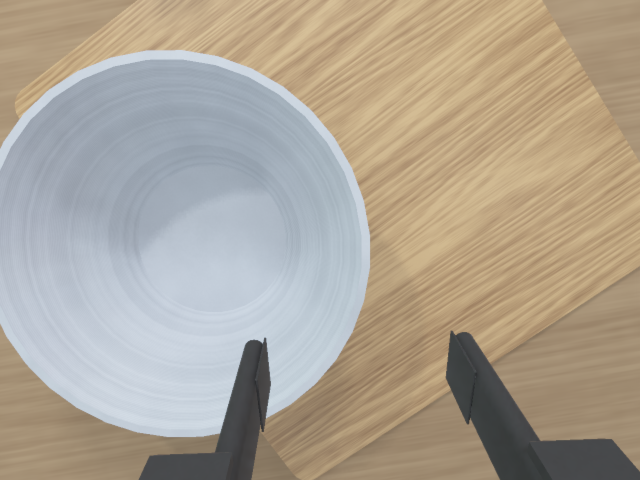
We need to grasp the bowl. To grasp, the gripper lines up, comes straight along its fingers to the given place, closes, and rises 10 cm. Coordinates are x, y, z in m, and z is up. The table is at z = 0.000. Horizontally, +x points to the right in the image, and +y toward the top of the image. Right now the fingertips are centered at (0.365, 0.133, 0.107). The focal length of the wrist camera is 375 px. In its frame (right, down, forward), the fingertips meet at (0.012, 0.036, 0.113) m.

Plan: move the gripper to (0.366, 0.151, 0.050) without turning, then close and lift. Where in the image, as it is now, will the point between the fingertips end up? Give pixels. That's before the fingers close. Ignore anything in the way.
(349, 265)

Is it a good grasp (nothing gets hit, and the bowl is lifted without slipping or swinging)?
No

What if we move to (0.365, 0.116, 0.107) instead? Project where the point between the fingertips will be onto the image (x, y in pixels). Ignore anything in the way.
(357, 410)

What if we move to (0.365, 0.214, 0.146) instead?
(386, 7)
